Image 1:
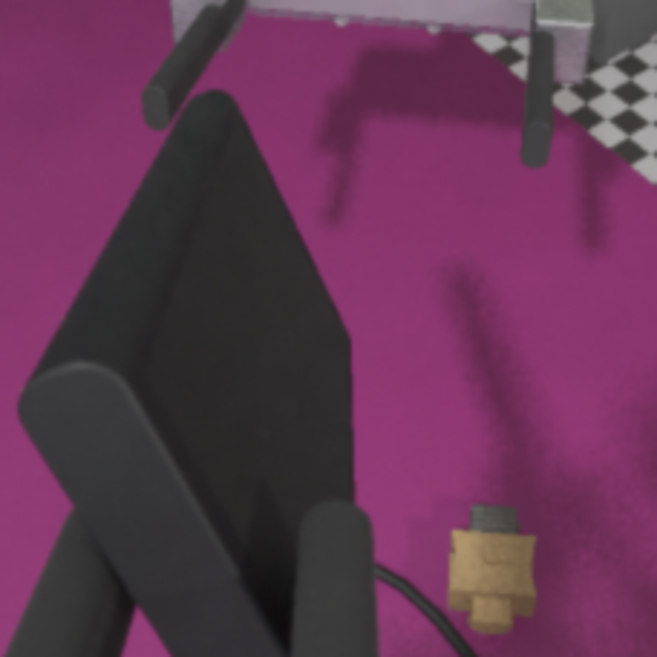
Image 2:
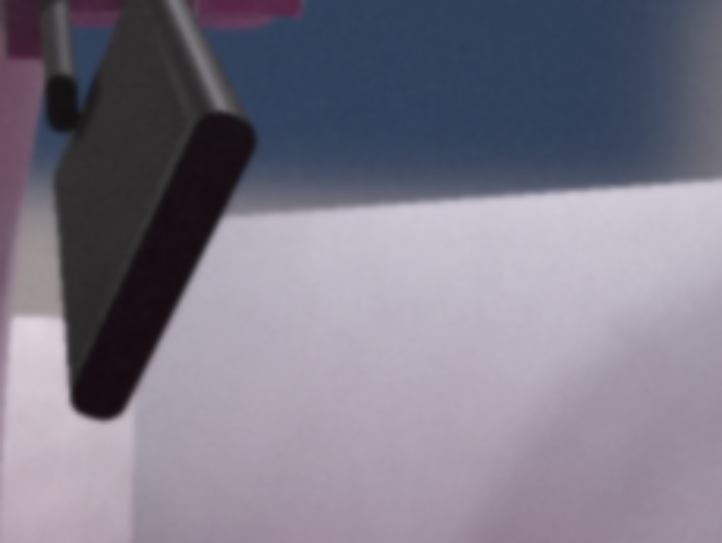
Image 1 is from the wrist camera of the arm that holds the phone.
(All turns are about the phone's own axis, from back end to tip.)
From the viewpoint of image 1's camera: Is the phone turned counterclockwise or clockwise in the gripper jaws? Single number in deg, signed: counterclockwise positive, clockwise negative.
24

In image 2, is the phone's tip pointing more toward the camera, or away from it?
toward
